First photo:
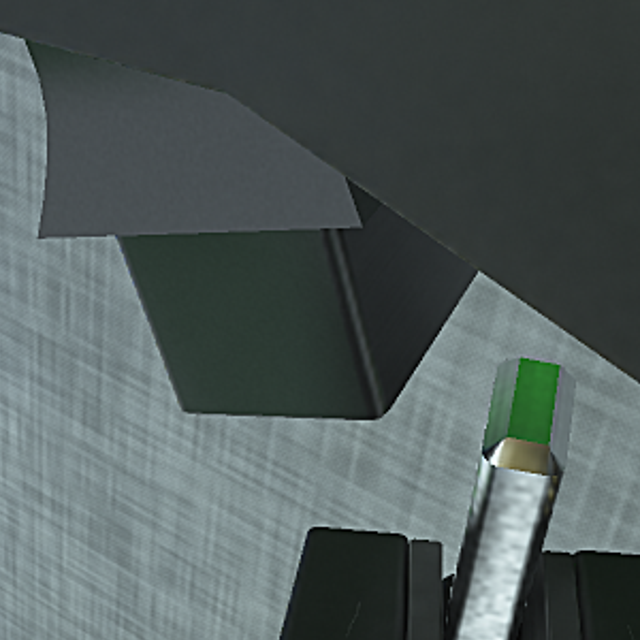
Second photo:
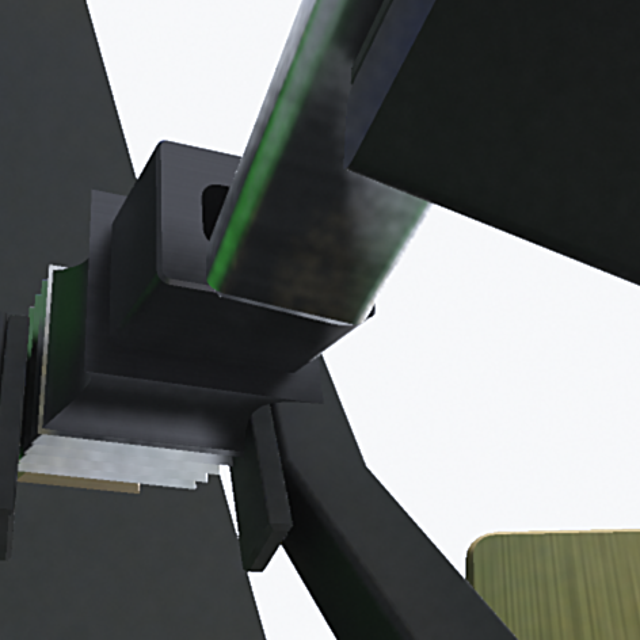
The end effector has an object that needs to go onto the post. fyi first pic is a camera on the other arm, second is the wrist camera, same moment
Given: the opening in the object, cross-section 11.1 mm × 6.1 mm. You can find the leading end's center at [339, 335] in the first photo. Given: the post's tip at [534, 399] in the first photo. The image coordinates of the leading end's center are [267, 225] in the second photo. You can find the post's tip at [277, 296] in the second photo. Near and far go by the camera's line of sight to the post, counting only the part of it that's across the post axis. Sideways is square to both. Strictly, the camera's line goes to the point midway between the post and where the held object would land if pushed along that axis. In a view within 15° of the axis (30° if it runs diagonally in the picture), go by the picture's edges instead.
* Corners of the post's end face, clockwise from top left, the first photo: [519, 356], [560, 364], [550, 446], [505, 437]
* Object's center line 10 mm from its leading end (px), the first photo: [297, 179]
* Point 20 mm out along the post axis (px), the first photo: [605, 108]
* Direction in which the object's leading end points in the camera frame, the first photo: [0.20, 0.78, 0.59]
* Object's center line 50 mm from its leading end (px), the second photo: [93, 418]
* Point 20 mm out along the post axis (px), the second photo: [190, 476]
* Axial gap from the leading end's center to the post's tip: 2.9 mm
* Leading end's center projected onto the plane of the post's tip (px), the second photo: [280, 194]
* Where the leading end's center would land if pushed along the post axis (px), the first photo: [336, 371]
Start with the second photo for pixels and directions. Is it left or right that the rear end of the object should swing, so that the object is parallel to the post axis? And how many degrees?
Right, 13 degrees
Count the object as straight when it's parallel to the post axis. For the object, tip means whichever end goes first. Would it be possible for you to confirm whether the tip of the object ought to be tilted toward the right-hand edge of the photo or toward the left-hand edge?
It ought to be tilted toward the left-hand edge.
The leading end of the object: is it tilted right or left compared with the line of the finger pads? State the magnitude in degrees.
Right, 10 degrees
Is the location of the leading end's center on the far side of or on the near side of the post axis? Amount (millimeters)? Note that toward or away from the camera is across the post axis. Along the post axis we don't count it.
Far side, 12.2 mm
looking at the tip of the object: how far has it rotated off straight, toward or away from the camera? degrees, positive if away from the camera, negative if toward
-16°
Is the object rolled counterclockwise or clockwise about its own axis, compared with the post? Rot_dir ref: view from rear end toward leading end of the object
Clockwise
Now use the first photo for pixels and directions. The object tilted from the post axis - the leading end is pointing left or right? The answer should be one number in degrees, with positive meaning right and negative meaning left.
19
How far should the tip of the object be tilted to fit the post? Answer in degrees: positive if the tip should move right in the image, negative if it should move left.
-19°
